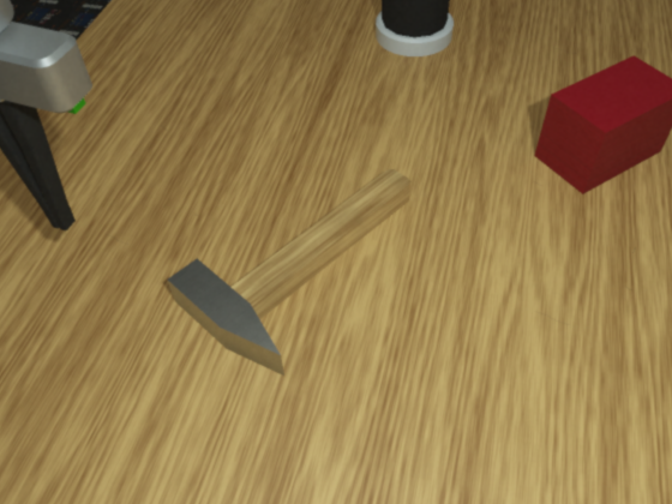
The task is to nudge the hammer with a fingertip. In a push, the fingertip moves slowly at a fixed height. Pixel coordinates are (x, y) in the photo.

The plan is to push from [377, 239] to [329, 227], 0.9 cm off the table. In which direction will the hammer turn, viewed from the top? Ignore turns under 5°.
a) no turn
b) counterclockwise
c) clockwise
b
